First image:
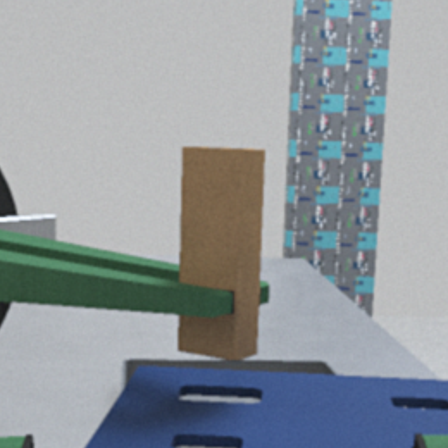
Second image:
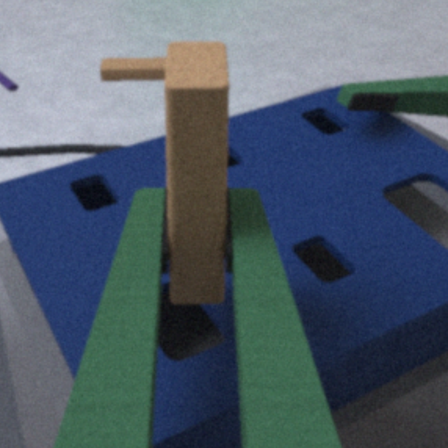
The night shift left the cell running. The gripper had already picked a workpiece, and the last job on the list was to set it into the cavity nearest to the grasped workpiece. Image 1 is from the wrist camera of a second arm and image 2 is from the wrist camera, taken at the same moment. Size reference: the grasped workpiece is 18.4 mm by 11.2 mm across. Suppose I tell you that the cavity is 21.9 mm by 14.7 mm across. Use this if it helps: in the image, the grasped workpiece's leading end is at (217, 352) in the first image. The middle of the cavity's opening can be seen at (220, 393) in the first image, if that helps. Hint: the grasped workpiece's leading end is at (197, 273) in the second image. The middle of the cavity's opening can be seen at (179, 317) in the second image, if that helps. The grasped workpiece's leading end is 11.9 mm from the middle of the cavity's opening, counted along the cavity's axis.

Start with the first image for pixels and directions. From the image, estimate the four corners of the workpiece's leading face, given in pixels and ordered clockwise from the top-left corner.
(174, 351), (199, 343), (259, 353), (236, 362)
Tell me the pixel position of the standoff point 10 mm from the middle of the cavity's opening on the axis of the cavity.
(221, 356)
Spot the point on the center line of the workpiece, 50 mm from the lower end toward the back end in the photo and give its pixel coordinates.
(223, 151)
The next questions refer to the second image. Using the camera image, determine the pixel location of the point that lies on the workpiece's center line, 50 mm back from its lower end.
(196, 67)
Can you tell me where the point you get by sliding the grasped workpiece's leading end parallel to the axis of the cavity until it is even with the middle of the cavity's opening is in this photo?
(197, 312)
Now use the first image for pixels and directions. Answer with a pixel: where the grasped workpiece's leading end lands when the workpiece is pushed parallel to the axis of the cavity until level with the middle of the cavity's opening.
(215, 397)
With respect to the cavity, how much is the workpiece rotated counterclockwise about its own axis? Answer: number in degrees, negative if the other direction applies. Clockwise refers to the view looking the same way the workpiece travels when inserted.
-28
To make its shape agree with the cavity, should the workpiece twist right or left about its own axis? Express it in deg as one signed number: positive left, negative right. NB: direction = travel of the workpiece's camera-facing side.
-28
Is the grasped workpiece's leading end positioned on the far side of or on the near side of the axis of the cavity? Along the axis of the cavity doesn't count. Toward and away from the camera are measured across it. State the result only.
near side
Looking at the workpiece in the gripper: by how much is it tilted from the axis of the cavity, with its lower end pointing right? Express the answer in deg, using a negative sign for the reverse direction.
0
